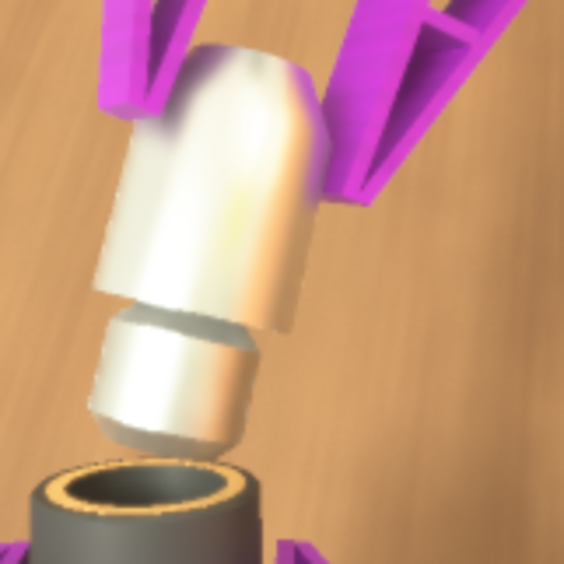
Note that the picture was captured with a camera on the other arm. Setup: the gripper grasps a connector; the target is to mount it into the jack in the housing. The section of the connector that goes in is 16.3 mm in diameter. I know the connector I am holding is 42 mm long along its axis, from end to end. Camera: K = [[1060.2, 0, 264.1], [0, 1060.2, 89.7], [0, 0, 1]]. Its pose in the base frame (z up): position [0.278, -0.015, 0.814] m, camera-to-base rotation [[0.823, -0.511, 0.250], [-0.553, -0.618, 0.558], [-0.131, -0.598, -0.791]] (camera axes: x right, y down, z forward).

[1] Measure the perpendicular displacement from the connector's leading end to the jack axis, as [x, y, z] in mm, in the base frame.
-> [-1.0, 1.4, -0.8]

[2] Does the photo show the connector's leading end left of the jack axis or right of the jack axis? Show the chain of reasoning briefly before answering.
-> Leading end at (159, 448), jack at (146, 484)
Gap along the axis ≈ 3.9 mm
Pushed straight in, it lands at (159, 487)
Its miss has a component of 12.6 px right
Scale that way ≈ 9.78 px/mm
Offset = 12.6 / 9.78 = 1.3 mm
Answer: right

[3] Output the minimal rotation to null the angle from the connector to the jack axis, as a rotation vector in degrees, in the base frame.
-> [3, -11, 11]

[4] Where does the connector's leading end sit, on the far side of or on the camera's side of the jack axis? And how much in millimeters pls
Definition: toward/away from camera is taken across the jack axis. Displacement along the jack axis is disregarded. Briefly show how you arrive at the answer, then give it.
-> Leading end at (159, 448), jack at (146, 484)
Gap along the axis ≈ 3.9 mm
Pushed straight in, it lands at (159, 487)
Its miss has a component of 3.5 px towards the camera
Scale that way ≈ 2.61 px/mm
Offset = 3.5 / 2.61 = 1.3 mm
Answer: 1.3 mm to the camera's side

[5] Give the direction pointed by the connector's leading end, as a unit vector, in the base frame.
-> [-0.72, -0.59, -0.36]

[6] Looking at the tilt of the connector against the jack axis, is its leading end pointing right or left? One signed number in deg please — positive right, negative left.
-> -14

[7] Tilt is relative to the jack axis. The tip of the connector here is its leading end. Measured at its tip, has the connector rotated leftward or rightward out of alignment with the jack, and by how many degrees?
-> Leftward, 14°

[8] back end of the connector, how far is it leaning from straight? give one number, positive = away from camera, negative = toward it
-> +6°

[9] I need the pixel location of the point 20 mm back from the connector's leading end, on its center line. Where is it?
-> (204, 256)

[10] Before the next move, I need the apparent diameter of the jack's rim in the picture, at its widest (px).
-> 164

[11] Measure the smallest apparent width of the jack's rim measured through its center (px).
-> 44

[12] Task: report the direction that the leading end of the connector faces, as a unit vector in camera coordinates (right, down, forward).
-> [-0.22, 0.95, -0.22]

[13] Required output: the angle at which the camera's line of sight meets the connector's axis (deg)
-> 83

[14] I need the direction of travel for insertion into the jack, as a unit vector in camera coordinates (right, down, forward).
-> [0.02, 0.99, -0.10]

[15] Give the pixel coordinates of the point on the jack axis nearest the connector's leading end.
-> (146, 445)

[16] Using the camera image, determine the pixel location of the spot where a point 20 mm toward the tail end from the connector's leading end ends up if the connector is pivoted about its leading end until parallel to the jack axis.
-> (158, 251)
